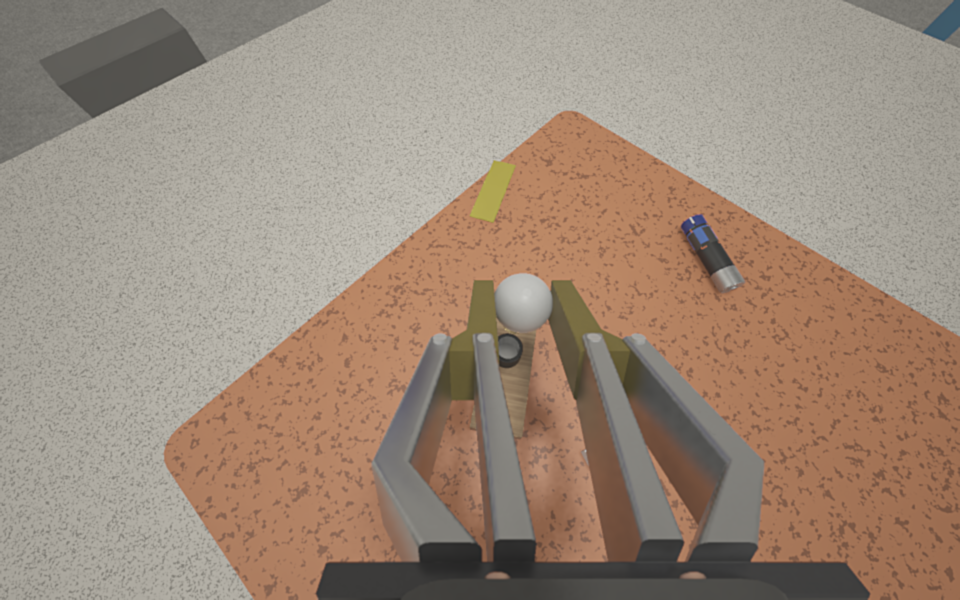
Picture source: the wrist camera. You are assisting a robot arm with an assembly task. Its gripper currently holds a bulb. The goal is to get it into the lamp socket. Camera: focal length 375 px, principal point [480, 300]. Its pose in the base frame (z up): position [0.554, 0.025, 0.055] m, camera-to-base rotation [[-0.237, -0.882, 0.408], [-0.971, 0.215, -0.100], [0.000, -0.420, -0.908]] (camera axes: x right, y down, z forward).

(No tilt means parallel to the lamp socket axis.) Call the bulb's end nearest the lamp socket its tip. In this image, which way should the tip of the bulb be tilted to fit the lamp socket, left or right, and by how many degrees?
Right, 4 degrees

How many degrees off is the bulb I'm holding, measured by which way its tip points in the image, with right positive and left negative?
-4°

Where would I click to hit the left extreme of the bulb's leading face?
[502, 319]

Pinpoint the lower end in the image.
[514, 321]

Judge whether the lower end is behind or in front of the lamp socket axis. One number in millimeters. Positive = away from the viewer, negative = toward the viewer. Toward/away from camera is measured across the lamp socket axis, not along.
+0.7

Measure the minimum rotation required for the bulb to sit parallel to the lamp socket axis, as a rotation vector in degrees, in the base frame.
[-1, 5, 0]

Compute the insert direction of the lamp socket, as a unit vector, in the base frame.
[0.00, 0.00, -1.00]

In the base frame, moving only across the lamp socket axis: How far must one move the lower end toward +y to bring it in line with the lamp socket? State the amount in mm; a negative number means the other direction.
+0.6

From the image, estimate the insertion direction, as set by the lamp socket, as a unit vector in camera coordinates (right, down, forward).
[0.00, 0.42, 0.91]

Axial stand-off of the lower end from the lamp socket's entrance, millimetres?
44.0 mm

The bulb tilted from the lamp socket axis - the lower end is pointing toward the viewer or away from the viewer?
away

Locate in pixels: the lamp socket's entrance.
[507, 347]

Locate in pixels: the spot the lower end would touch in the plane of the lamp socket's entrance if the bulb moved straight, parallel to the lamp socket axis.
[508, 346]
